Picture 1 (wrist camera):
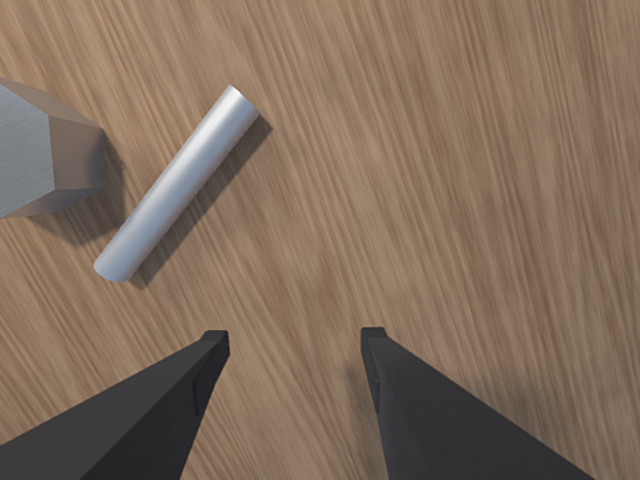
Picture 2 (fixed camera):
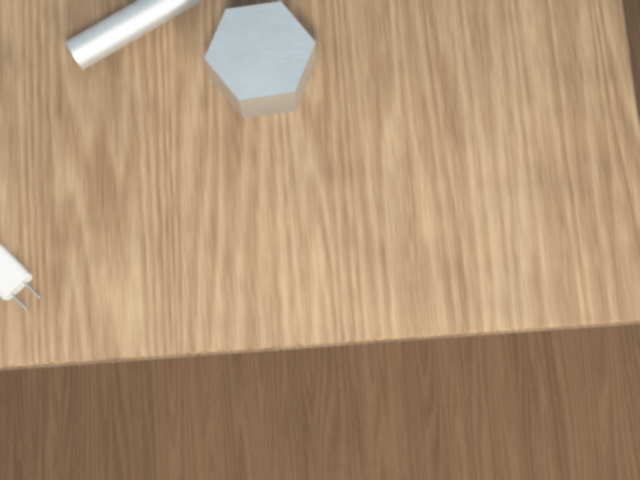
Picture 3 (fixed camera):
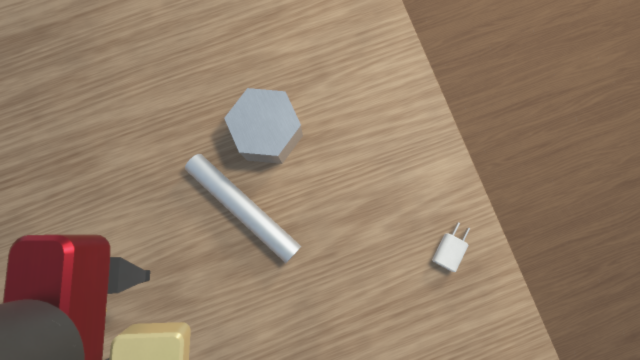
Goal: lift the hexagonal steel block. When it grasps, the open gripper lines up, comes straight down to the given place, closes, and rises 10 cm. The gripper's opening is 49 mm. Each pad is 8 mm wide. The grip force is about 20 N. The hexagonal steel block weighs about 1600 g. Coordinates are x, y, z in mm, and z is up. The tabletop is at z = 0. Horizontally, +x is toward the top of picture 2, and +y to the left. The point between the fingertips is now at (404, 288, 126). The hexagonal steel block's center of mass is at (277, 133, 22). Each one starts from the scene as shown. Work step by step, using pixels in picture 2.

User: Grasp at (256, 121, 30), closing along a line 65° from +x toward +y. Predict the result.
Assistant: Open fingertips: (247, 70) and (305, 96)
Their height above the table: 30 mm
Way in: a finger hits the hexagonal steel block at (240, 53).
Answer: A finger hits the hexagonal steel block on the way in.

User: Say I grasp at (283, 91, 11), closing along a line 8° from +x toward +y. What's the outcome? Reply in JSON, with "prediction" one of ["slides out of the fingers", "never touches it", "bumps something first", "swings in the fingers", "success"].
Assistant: Open fingertips: (310, 30) and (319, 88)
Their height above the table: 11 mm
Way in: clear.
The fingers overlap it by 33 mm from their tips.
They meet a corner or a slope.
That's too steep for friction to hold.
Answer: {"prediction": "slides out of the fingers"}
